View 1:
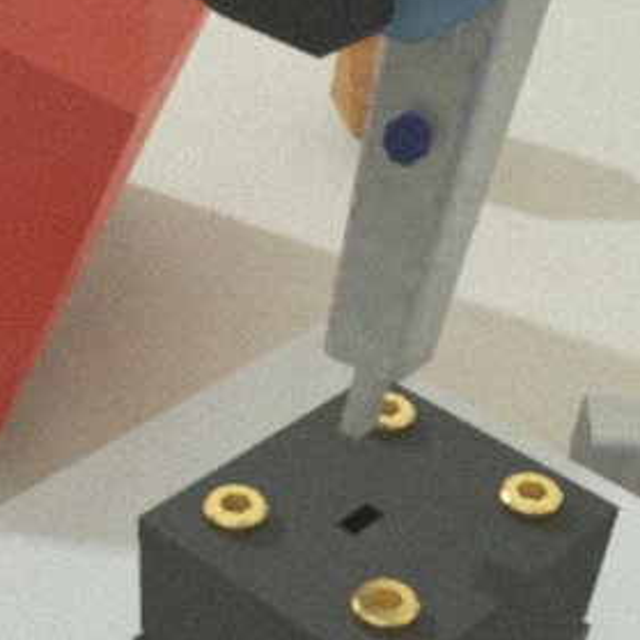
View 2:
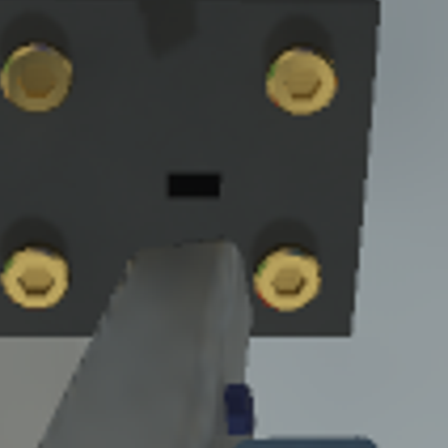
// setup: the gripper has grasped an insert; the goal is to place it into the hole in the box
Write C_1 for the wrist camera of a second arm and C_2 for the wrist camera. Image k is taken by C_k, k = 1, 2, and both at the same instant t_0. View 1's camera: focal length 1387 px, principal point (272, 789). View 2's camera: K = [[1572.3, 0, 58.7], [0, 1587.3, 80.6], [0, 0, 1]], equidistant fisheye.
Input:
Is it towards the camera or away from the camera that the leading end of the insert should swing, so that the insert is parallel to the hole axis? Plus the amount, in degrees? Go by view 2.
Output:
towards, 3°
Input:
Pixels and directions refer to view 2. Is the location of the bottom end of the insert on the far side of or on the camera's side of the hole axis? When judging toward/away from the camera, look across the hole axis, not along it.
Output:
far side
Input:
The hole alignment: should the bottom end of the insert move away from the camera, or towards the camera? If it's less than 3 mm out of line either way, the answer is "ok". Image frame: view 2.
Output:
ok
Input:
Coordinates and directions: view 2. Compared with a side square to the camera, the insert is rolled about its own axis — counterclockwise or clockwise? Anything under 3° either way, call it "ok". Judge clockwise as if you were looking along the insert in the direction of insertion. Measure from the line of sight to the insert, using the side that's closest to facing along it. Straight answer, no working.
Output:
counterclockwise
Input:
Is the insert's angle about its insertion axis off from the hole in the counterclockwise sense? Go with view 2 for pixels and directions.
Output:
Yes.
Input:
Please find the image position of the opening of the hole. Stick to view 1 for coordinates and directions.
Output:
(360, 519)
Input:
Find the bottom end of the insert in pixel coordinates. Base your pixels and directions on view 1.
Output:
(358, 428)
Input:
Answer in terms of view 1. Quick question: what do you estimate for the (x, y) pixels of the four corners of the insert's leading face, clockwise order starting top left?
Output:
(339, 431), (359, 416), (378, 424), (358, 440)
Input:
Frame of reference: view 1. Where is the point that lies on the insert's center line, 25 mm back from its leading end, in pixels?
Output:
(448, 80)
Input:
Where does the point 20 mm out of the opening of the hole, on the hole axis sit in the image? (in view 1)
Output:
(390, 293)
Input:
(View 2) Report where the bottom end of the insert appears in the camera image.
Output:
(201, 250)
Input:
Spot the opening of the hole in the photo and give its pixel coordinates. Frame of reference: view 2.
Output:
(194, 185)
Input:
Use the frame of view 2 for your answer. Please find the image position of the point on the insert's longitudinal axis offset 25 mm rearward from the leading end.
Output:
(145, 446)
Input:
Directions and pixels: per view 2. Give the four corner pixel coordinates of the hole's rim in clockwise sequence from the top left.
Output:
(167, 172), (221, 172), (220, 198), (166, 198)
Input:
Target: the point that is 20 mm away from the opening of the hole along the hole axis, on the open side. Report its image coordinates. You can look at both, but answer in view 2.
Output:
(219, 316)
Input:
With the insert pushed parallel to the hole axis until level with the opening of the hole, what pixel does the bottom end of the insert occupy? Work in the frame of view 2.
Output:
(192, 202)
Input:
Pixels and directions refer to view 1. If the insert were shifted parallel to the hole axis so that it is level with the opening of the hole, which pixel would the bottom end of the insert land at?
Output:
(348, 511)
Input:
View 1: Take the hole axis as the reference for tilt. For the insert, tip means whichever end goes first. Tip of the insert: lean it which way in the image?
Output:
Right
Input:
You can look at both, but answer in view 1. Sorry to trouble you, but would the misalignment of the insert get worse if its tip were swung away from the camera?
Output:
No
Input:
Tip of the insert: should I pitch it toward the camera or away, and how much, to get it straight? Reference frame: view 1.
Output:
Away, 9°
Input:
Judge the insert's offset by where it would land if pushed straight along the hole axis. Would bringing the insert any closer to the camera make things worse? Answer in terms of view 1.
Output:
No
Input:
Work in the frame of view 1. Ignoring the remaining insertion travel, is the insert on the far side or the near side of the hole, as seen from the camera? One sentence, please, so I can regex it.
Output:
It is on the far side.
